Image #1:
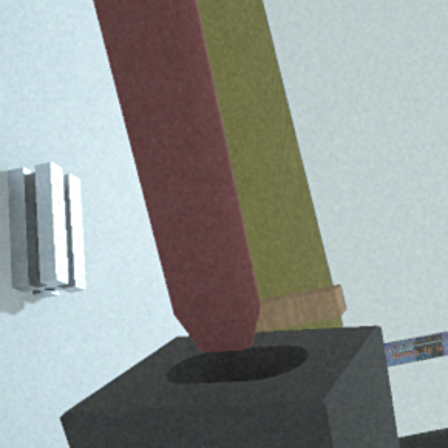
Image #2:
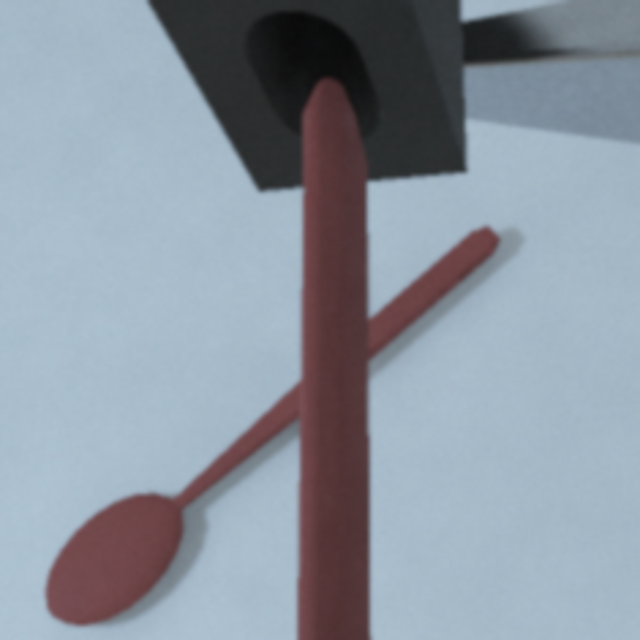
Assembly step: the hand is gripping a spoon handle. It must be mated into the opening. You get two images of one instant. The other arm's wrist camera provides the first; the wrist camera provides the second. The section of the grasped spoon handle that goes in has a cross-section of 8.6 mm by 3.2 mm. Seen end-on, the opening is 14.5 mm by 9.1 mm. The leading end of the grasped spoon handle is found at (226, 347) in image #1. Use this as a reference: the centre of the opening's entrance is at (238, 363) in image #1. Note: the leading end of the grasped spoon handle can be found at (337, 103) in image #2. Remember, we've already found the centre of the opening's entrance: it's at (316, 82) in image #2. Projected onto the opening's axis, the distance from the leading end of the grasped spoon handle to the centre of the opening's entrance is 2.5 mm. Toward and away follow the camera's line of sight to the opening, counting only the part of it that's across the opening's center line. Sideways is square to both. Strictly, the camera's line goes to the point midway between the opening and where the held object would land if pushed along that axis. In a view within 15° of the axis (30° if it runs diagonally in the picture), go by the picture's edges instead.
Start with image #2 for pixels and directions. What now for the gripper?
It's lined up and straight, so push it straight in.
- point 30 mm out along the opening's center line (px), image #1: (167, 52)
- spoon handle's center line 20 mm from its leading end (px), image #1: (178, 140)
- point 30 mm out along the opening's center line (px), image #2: (313, 396)
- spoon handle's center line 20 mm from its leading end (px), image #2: (336, 308)
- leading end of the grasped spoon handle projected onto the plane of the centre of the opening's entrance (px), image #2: (337, 78)
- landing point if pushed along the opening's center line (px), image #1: (232, 370)
